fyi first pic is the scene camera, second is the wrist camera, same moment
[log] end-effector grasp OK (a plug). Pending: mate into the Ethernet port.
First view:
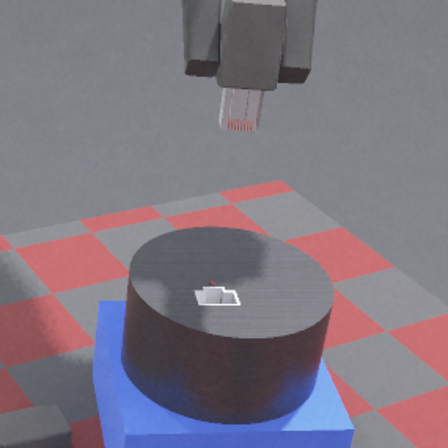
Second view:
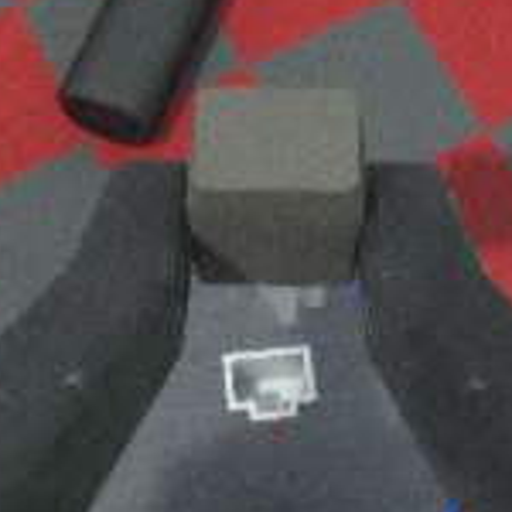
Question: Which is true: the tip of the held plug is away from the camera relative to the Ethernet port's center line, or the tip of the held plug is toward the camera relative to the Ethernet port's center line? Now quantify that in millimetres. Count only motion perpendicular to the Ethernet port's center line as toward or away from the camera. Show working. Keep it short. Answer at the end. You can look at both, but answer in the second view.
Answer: The second view: bottom at [275, 280], Ethernet port at [269, 377]
The first view: bottom at [238, 126], Ethernet port at [217, 298]
Let g be the gap along the axis, d the offset away from the second view's camera, and s the offset to the right in the second view
s ≈ 0.8 mm
In the second view it looks 11.7 mm out along the axis: 0.27 g + 0.96 d - 0.01 s = 11.7
In the first view it looks 53.1 mm out along the axis: 0.84 g - 0.53 d - 0.09 s = 53.1
Solving: g = 60.3 mm, d = -4.8 mm
Answer: 4.8 mm toward
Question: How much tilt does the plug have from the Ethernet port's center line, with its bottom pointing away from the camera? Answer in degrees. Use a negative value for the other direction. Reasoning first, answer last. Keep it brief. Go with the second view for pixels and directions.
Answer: If it were straight, the plug would be seen about 19° from end-on
It's seen about 19° from end-on
Its top leans 19 - 19 = 0°
Answer: 0
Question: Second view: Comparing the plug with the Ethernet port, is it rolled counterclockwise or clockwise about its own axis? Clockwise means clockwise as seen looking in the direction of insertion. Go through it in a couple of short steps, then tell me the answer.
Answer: Across its bottom, its midline runs from [227, 280] to [322, 281]
Matched to the Ethernet port, that would run from [228, 285] to [322, 276]
So it's rolled about 7° clockwise
Answer: Clockwise
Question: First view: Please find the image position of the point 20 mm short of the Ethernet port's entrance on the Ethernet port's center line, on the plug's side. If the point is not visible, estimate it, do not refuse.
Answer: [225, 246]
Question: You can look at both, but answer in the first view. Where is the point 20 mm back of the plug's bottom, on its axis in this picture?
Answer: [247, 66]
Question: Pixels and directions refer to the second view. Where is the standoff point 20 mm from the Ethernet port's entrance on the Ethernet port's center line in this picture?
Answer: [269, 340]
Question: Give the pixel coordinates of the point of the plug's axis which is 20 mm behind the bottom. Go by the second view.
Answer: [275, 220]
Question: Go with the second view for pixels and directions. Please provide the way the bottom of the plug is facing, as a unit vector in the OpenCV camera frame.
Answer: [0.00, 0.40, 0.91]
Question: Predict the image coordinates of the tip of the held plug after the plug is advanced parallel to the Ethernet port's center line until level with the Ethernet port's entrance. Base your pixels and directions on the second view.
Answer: [274, 406]
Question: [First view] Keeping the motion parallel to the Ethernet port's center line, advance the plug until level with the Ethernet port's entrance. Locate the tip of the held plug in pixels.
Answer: [213, 290]
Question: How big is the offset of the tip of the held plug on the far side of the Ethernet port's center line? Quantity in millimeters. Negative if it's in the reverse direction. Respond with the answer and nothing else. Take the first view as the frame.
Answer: 4.6
